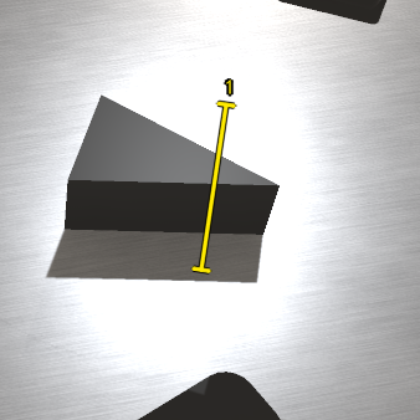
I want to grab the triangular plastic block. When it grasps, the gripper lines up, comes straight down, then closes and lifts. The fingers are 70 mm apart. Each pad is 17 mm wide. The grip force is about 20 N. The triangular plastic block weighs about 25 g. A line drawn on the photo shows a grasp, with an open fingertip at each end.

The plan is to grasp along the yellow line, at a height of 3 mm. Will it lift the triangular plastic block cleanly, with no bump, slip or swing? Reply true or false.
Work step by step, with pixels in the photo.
Open fingertips: (201, 269) and (226, 104)
Way in: clear.
The fingers overlap it by 22 mm from their tips.
Width at the pads: 14 mm
Once gripped, the pads press on it about 15° from head-on.
Weight: about 25 g
Center of mass: (144, 178), 22 mm horizontally from the middle of where it's gripped
The pads can hold that.
Answer: true
